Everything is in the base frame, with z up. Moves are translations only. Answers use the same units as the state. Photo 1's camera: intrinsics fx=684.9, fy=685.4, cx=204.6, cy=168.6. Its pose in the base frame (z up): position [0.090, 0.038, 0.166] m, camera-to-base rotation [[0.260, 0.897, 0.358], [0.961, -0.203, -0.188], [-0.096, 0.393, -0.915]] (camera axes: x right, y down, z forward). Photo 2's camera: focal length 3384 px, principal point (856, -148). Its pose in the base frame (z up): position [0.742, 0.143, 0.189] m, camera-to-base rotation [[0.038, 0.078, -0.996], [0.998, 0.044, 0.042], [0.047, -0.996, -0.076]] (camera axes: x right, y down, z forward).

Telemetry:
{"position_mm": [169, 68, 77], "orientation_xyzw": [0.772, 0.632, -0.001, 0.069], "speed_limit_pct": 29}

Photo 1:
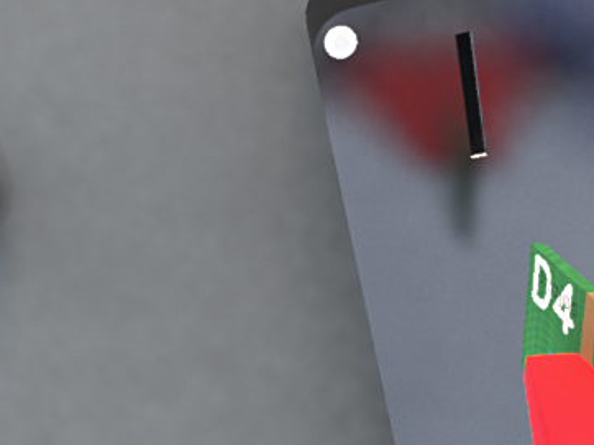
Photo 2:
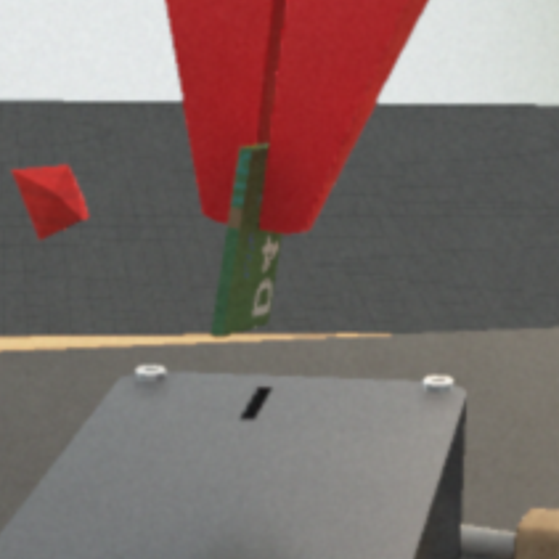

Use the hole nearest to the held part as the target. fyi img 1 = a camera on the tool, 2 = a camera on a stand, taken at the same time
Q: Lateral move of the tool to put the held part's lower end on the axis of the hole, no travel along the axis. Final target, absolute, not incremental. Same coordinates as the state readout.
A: [136, 67, 77]

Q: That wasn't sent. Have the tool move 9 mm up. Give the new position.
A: [169, 68, 86]
